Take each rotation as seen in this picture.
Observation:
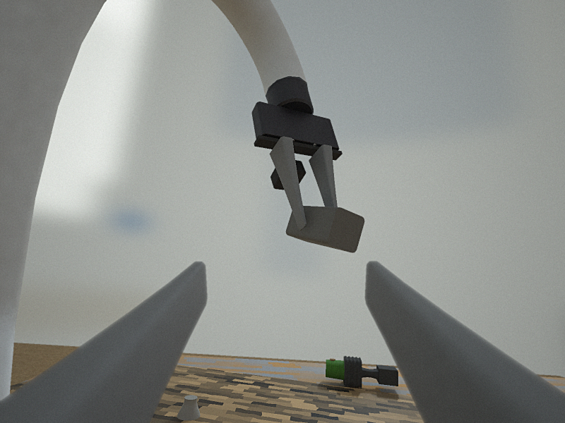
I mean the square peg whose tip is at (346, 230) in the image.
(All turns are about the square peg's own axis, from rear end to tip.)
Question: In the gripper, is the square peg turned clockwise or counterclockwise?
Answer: Clockwise
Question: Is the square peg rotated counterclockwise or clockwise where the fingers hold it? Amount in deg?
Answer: Clockwise, 15°
